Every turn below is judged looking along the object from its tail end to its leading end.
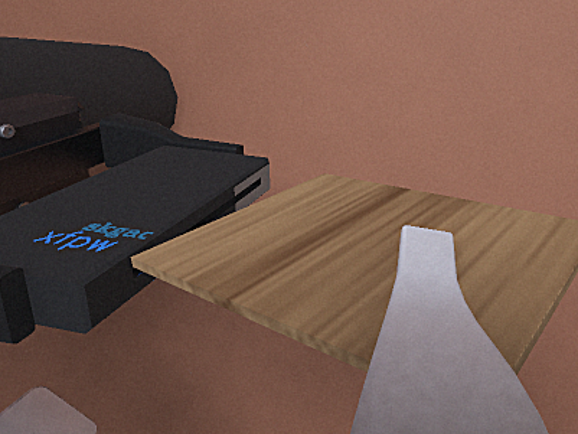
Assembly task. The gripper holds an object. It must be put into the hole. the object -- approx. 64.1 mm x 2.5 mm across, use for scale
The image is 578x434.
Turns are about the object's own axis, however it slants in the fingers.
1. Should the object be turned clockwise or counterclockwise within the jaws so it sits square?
clockwise
